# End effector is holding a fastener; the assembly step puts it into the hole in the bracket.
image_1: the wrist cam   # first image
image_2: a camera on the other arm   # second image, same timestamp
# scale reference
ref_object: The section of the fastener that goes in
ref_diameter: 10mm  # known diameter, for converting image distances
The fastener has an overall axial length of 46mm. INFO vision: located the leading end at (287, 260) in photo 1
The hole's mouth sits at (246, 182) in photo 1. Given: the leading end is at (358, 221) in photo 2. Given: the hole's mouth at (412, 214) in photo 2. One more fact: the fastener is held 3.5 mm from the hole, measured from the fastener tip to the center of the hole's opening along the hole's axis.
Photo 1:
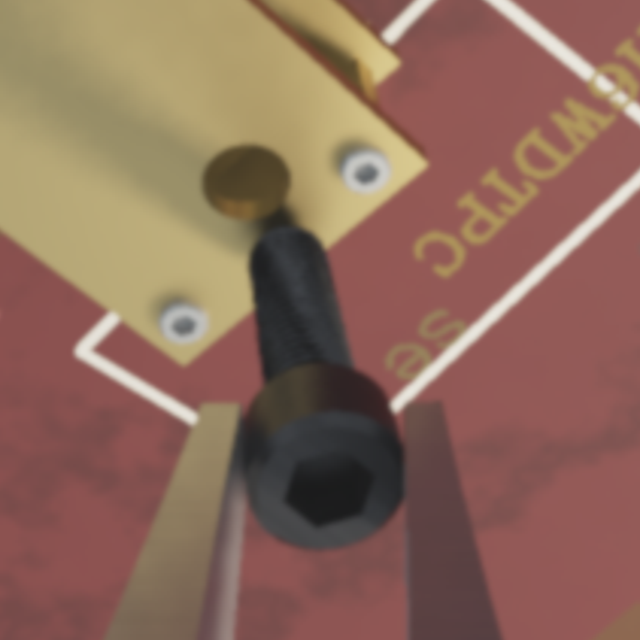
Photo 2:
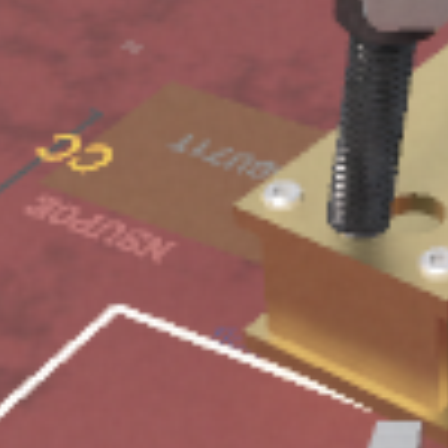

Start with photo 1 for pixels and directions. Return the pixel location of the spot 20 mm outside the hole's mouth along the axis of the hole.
(254, 282)
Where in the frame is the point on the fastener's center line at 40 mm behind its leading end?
(322, 450)
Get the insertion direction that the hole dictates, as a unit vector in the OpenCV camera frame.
[-0.13, -0.46, 0.88]
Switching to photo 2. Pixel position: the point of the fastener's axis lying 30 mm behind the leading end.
(381, 56)
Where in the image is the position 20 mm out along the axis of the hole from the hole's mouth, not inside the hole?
(410, 108)
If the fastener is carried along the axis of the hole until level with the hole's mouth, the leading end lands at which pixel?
(358, 239)
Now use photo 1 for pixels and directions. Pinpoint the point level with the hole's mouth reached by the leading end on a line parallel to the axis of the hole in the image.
(285, 244)
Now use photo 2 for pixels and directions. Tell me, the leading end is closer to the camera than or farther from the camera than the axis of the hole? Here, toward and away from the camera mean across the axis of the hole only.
closer
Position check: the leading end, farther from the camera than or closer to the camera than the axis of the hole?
closer
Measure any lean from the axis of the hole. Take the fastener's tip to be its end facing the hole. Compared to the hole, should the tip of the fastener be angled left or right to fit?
Right.
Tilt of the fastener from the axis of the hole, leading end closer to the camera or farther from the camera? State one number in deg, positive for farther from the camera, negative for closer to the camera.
0
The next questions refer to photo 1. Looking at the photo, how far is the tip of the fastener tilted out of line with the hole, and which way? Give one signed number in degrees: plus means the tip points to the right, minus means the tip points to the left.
-2°
